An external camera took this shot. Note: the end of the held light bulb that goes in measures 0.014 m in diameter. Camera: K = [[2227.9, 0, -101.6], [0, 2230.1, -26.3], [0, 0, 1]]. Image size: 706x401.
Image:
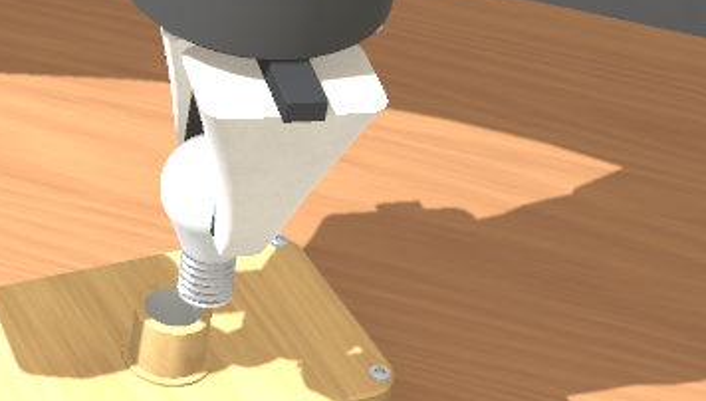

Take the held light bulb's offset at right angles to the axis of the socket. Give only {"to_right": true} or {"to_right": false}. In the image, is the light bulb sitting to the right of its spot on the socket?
{"to_right": true}
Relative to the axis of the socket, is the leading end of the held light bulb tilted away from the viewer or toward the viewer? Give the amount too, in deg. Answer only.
Toward, 7°
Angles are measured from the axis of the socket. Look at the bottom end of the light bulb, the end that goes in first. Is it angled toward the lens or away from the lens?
toward
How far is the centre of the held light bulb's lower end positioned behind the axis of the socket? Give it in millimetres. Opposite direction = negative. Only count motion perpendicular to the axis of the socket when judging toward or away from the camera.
-0.6
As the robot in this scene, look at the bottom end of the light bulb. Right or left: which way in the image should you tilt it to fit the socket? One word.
left
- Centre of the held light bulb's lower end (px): (204, 293)
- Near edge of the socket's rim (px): (170, 326)
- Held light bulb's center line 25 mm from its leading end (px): (213, 206)
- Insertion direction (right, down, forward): [-0.04, 0.84, 0.54]
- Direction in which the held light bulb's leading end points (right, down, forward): [-0.03, 0.90, 0.44]
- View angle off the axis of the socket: 50°
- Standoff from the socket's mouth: 6.4 mm
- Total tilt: 7°
